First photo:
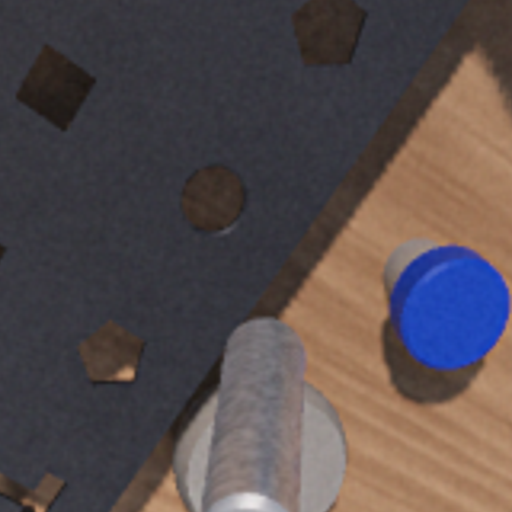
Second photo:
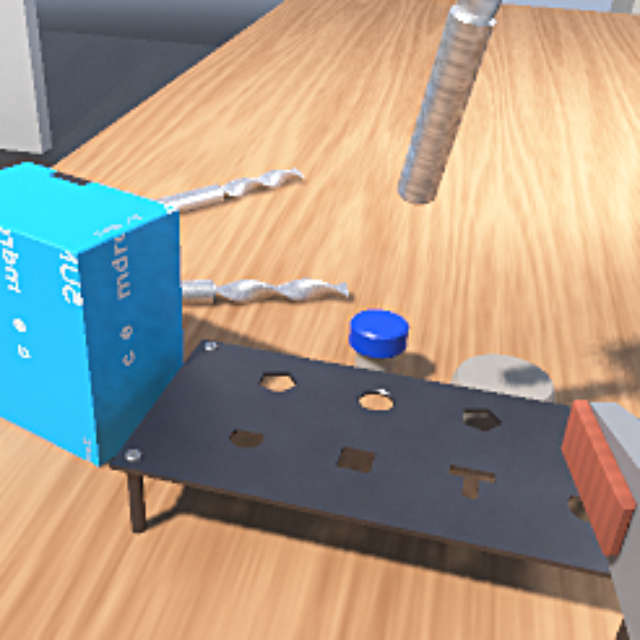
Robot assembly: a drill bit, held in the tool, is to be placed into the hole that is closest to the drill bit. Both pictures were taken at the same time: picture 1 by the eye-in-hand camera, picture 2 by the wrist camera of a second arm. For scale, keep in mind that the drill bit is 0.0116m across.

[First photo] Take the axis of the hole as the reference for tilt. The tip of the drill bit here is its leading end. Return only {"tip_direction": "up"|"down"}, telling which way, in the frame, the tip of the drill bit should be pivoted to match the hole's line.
{"tip_direction": "down"}
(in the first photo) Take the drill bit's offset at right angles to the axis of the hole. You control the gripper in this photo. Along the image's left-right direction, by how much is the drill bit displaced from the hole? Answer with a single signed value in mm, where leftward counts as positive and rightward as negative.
+7.2 mm
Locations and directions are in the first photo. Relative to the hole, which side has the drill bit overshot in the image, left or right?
Left
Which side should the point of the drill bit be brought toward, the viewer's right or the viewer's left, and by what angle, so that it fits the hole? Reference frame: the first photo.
The viewer's left, 15.1°
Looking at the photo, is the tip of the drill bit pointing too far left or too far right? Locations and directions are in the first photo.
It's pointing too far right.
